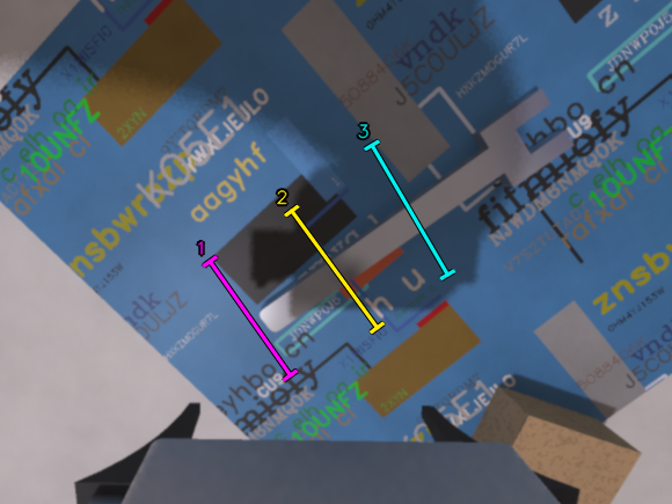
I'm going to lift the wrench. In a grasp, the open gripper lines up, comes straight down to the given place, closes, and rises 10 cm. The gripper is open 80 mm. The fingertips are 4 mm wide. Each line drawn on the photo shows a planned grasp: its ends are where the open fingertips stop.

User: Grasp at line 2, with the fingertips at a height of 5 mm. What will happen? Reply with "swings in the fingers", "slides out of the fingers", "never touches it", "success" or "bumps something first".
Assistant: success
